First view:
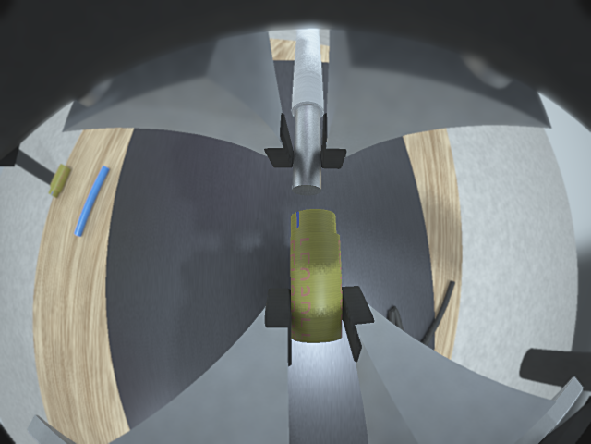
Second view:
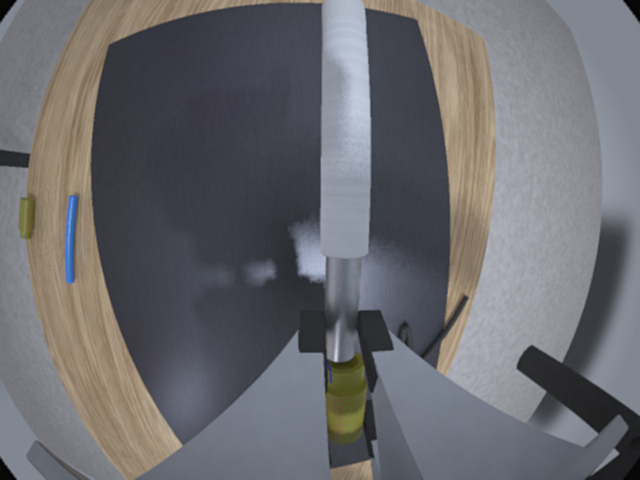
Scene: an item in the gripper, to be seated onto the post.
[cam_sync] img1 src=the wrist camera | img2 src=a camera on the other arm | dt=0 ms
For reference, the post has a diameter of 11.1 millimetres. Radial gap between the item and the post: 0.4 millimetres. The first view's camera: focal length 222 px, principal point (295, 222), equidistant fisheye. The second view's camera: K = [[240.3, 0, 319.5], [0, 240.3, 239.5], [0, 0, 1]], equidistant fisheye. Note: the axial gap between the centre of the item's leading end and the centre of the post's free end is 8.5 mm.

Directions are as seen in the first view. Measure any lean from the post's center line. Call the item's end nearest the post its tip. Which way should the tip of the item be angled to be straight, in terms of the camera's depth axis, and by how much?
Toward the camera, 3°
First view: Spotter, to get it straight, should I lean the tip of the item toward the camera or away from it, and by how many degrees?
Toward the camera, 3°
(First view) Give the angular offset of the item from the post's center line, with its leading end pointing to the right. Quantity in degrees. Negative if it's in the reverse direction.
-3
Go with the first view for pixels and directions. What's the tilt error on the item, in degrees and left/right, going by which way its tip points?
3° left
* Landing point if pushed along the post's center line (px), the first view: (313, 195)
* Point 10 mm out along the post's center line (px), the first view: (306, 216)
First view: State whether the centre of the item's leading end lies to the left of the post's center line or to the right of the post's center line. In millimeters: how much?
3 mm right
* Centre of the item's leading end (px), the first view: (313, 215)
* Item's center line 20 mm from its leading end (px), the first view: (314, 268)
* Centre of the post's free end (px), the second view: (339, 352)
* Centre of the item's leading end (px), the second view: (343, 360)
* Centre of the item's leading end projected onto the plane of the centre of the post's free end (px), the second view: (344, 344)
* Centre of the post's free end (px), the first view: (306, 190)
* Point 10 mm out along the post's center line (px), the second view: (337, 371)
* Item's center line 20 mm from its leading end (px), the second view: (342, 394)
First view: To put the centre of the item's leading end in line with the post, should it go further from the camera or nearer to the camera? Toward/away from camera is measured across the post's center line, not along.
Nearer
